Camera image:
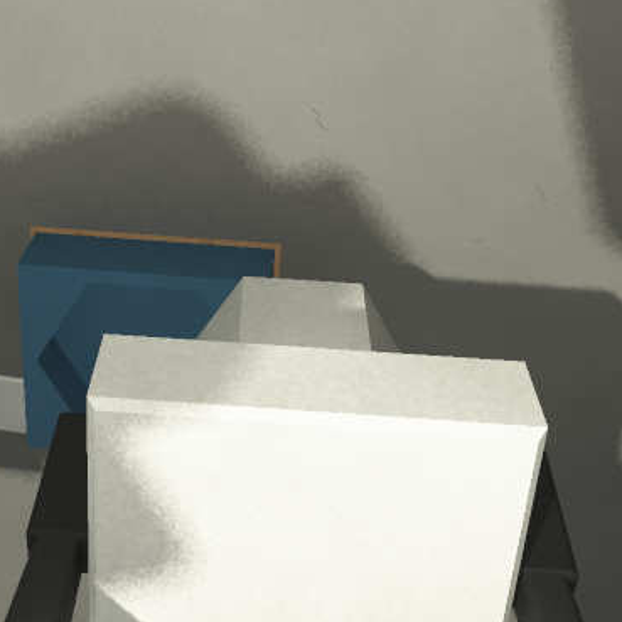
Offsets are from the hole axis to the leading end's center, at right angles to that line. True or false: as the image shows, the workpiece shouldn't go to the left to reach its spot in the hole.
False
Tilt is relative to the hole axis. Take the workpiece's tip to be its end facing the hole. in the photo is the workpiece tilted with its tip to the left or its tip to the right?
left
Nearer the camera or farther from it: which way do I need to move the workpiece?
Farther from it.
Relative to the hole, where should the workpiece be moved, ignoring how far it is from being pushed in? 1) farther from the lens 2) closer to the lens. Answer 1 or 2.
1
